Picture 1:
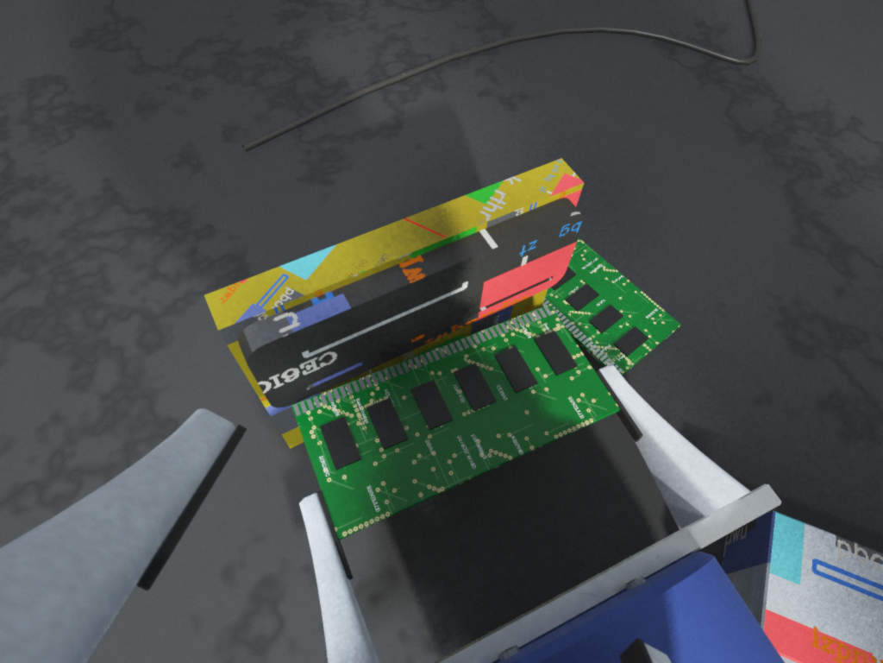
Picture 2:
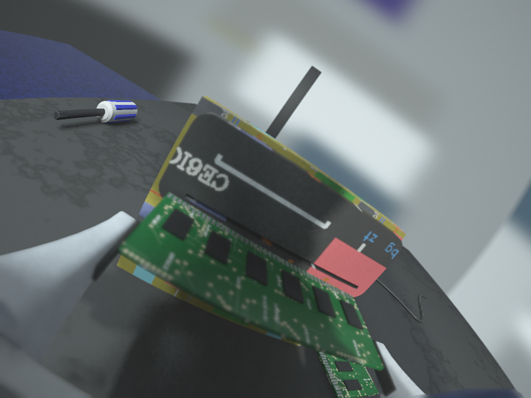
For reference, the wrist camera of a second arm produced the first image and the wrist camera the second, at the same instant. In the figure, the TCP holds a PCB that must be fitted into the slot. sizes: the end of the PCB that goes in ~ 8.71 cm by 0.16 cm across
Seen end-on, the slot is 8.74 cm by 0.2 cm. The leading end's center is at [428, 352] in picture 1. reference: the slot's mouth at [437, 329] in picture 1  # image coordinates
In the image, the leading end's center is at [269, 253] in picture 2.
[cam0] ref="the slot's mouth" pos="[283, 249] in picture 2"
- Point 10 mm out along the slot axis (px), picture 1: [453, 354]
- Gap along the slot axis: 5.1 mm
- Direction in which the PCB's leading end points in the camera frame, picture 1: [-0.42, -0.79, 0.45]
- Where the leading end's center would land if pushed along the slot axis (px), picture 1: [420, 339]
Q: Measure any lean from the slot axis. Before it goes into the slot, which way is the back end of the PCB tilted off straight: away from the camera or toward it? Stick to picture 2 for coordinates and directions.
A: The back end is tilted 3° toward the camera.
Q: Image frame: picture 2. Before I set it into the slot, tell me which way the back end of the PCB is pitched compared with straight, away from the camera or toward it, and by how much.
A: Toward the camera by 3°
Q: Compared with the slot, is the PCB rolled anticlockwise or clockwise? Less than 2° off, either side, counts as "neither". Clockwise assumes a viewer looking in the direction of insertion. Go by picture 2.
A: neither
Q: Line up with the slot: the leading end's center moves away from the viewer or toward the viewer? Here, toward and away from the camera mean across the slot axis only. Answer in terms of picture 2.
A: Away
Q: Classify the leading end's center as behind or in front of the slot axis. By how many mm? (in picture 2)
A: In front, 2.9 mm
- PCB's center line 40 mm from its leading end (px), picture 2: [274, 330]
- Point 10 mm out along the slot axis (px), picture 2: [286, 264]
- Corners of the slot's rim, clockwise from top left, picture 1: [311, 384], [548, 277], [547, 281], [312, 387]
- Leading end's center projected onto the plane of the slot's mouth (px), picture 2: [268, 246]
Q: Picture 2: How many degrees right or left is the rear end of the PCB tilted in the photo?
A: 2° left.
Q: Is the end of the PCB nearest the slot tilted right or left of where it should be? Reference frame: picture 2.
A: right
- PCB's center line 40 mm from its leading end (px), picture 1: [487, 468]
